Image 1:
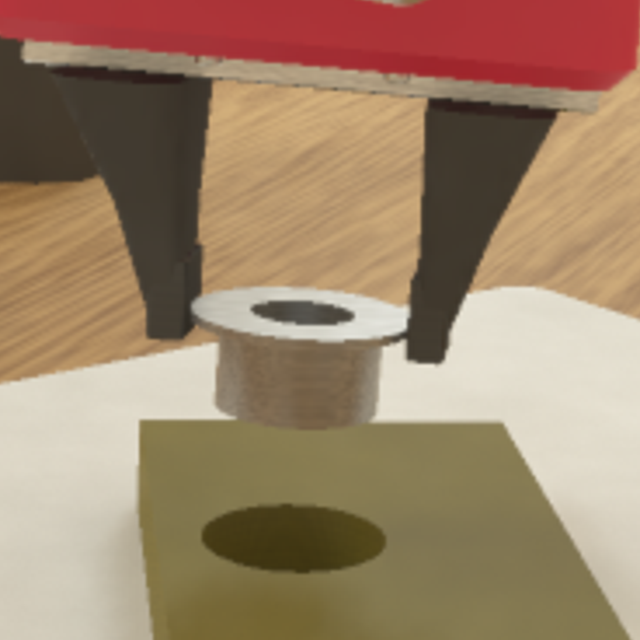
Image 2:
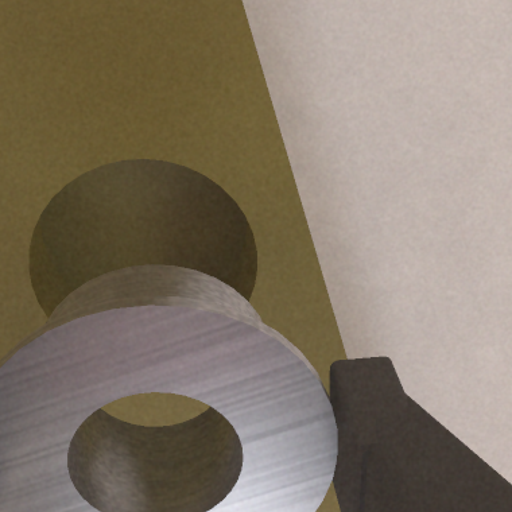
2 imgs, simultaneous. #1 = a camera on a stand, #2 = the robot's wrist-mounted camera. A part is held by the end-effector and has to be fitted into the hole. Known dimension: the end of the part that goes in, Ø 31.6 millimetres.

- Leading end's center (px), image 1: x=296, y=406
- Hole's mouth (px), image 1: x=294, y=537
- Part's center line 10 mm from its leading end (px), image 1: x=299, y=356
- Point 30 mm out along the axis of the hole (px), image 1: x=302, y=391
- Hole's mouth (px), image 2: x=144, y=267
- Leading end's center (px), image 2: x=155, y=367
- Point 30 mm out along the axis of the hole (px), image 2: x=143, y=370
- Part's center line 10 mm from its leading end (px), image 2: x=155, y=414
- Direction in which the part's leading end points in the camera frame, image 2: [-0.08, -0.53, 0.85]
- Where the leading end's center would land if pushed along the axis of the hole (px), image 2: x=154, y=279
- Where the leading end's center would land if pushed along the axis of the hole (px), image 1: x=289, y=532
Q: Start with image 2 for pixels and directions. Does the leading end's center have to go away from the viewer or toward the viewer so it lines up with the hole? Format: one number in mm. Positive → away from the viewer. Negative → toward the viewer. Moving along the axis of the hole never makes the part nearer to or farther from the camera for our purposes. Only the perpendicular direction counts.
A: -2.0
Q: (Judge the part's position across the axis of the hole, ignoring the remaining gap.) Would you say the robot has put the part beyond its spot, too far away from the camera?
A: Yes
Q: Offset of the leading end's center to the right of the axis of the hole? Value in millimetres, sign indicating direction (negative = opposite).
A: 1.6
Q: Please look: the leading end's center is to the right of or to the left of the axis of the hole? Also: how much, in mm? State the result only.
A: Right, 1.6 mm
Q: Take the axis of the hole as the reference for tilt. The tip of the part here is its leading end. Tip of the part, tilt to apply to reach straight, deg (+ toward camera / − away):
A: -3°
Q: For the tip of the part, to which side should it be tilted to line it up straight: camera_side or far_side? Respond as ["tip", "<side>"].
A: ["tip", "far_side"]
